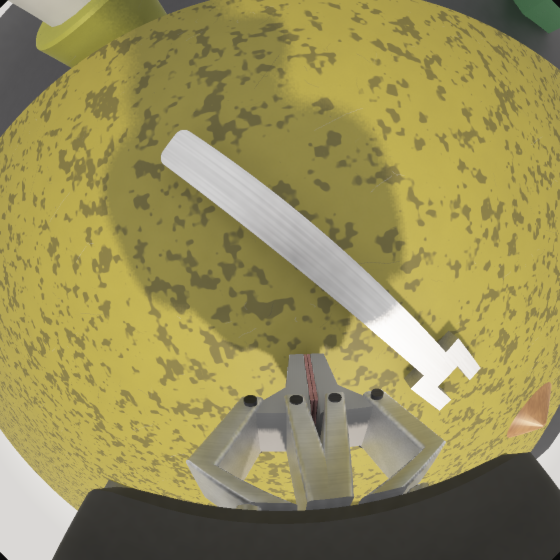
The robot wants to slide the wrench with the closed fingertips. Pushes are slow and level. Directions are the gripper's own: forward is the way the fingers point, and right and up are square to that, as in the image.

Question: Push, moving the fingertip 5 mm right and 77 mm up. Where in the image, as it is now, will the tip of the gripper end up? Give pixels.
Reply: [320, 201]

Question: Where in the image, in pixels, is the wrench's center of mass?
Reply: [372, 304]

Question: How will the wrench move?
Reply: It slides, and turns clockwise by about 20° (seen from above).

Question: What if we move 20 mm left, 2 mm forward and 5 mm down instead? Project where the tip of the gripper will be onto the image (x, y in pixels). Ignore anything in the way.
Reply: [265, 378]

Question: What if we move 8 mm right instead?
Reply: [322, 372]
